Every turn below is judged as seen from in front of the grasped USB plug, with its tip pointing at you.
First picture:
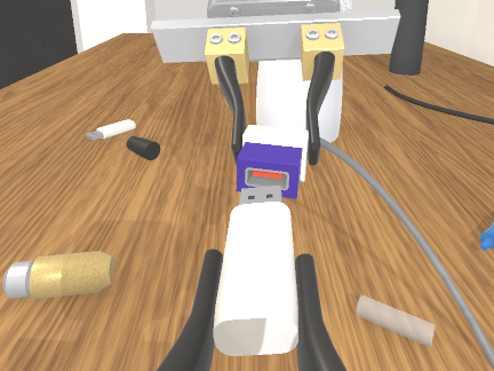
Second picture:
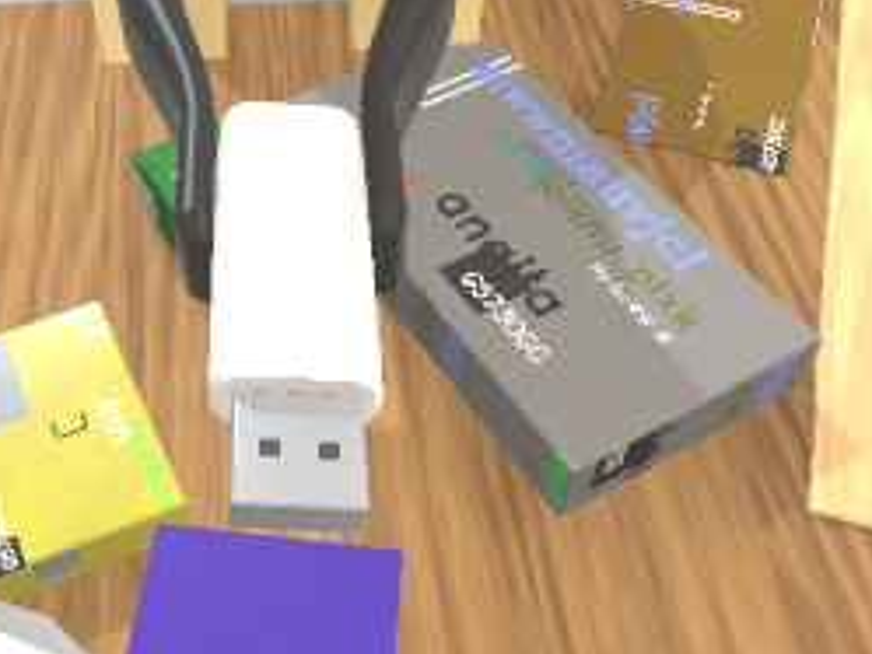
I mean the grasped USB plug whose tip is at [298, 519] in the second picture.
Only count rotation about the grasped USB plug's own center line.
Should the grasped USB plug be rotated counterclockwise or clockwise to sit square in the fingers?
counterclockwise
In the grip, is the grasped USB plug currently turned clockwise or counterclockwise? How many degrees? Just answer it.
9° clockwise
